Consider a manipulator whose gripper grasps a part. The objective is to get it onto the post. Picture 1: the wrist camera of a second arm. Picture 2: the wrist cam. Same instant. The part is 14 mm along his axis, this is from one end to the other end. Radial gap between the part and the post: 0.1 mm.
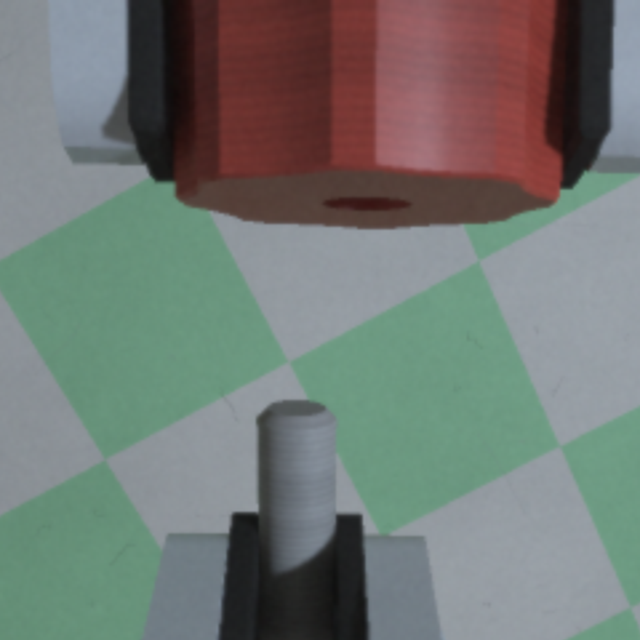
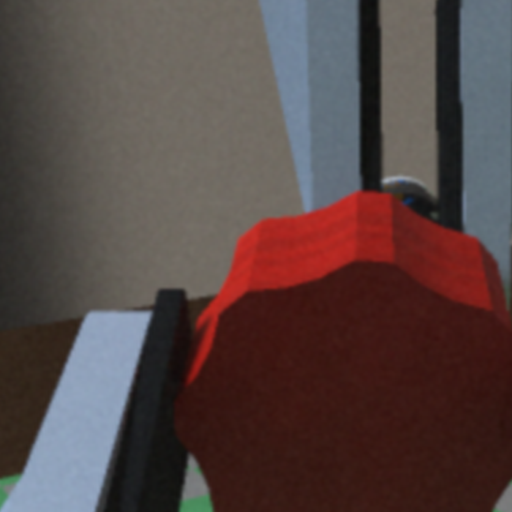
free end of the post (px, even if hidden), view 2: (415, 311)
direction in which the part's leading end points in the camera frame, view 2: [-0.06, -0.48, 0.87]
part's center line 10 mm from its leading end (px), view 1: (368, 50)
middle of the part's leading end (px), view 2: (360, 343)
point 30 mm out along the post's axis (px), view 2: (426, 378)
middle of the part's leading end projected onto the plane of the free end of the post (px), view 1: (361, 407)
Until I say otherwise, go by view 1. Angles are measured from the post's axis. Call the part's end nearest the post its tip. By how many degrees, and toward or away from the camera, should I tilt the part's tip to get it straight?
15.4 degrees, away from the camera.
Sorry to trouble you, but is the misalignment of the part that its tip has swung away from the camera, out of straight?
No
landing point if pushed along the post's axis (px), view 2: (363, 315)
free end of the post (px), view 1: (296, 407)
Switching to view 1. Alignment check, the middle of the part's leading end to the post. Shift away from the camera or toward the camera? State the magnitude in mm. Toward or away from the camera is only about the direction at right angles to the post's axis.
0 mm
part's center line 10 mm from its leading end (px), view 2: (359, 401)
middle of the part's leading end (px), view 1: (366, 204)
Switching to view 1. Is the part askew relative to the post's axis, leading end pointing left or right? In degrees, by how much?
right, 0.4°
